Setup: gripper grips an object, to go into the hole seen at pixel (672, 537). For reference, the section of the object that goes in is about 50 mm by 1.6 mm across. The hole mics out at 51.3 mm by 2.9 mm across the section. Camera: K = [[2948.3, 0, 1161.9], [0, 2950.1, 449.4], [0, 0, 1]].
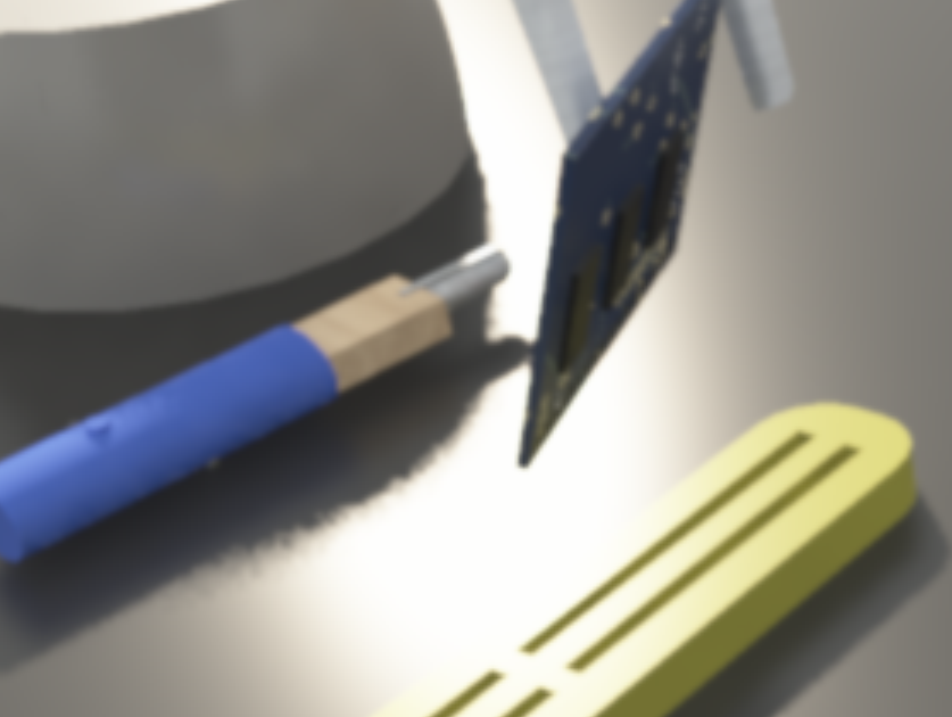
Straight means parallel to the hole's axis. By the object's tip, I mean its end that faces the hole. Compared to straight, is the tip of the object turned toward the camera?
No
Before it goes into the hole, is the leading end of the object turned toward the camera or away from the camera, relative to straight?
away
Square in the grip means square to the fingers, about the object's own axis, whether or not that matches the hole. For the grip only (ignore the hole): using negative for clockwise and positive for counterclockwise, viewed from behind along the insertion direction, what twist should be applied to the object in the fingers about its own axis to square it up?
-22°
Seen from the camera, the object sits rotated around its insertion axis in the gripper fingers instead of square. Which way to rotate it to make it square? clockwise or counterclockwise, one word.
clockwise
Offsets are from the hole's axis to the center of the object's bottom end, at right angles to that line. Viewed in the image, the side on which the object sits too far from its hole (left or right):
Left
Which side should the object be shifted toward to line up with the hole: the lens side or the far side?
the lens side
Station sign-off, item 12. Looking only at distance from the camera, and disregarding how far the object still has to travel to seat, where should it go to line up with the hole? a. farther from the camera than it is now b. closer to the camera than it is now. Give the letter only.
b
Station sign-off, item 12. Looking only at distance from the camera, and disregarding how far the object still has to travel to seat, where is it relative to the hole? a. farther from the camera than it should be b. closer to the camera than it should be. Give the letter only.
a
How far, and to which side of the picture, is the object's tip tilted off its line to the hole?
16° to the left
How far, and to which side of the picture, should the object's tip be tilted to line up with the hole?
16° to the right
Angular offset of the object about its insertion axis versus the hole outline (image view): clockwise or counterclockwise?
counterclockwise
